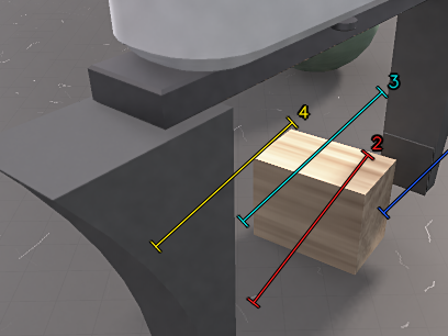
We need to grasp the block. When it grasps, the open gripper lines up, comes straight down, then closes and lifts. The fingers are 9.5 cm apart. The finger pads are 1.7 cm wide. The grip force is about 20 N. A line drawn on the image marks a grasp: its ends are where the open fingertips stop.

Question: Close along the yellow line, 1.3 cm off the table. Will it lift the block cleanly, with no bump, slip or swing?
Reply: No
